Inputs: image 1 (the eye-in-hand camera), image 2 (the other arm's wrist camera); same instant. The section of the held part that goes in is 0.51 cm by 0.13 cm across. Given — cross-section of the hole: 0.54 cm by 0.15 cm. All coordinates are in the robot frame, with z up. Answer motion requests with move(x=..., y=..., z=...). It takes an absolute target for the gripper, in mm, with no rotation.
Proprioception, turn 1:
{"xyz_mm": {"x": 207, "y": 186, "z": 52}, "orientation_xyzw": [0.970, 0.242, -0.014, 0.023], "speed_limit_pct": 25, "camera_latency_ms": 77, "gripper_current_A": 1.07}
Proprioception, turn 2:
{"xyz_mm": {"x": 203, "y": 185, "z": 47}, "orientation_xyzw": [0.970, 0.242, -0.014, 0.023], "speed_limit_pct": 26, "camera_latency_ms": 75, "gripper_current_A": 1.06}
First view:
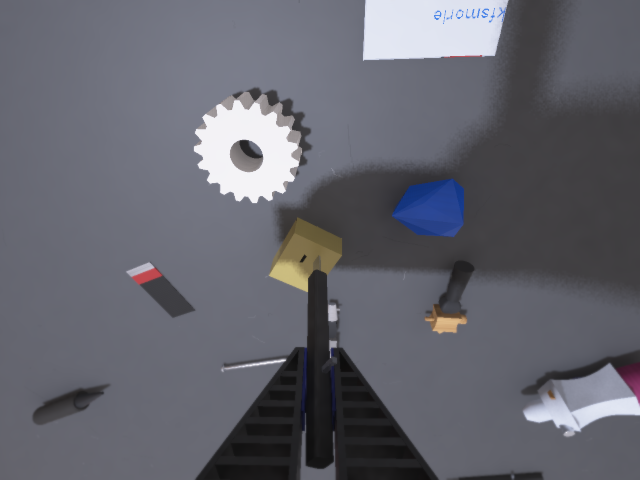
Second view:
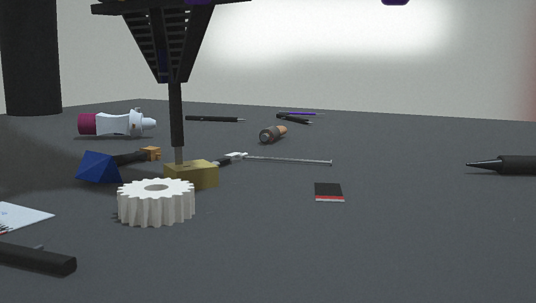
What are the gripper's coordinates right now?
{"x": 203, "y": 185, "z": 47}

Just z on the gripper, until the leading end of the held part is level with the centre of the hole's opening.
move(x=203, y=185, z=47)

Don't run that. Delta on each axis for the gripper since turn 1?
{"x": -4, "y": -1, "z": -5}
